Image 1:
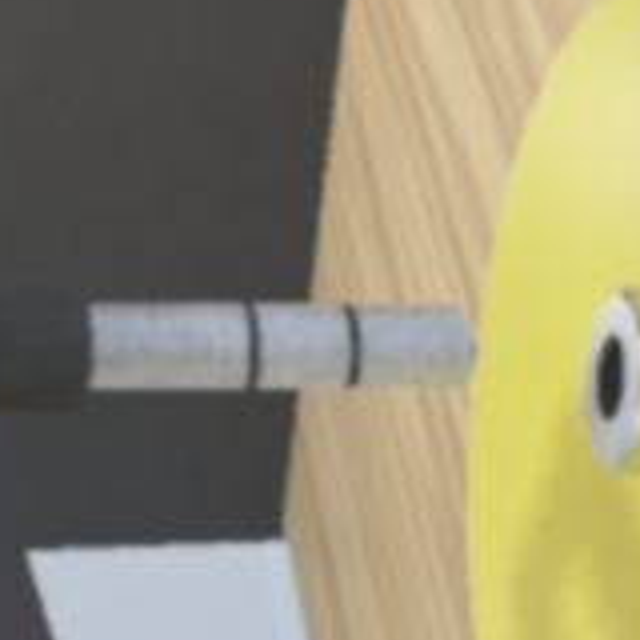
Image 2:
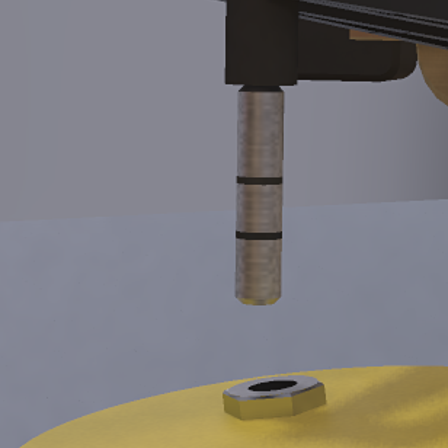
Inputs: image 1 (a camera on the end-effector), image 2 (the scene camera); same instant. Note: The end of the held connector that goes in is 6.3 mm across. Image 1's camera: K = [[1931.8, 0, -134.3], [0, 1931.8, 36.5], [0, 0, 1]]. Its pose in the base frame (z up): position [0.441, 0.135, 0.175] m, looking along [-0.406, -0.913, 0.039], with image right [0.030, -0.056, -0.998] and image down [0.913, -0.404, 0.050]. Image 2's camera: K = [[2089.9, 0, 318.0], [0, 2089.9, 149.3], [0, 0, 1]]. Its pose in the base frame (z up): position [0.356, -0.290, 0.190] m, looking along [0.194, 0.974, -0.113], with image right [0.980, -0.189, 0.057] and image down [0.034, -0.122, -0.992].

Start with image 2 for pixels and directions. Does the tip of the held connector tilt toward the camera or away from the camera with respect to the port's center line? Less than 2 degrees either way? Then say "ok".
ok
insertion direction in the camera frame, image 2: [0.11, 0.99, 0.09]
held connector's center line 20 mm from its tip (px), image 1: (207, 346)
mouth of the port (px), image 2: (272, 386)
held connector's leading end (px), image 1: (470, 346)
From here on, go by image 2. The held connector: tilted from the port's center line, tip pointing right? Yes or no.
no
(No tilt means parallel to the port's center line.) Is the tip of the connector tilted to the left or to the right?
The tip is tilted to the left.
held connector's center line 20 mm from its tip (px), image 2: (260, 157)
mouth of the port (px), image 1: (611, 377)
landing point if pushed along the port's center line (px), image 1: (620, 365)
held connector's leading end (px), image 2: (257, 303)
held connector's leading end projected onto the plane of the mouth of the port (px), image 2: (267, 383)
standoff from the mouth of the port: 11 mm
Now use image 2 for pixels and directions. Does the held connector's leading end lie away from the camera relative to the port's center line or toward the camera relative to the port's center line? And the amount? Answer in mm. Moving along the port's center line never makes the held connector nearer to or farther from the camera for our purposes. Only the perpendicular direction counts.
2 mm away
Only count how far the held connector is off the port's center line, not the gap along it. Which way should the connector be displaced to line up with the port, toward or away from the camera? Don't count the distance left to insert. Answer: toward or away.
toward
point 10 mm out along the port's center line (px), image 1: (479, 360)
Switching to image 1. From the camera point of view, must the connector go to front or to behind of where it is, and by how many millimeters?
To behind, 2 mm
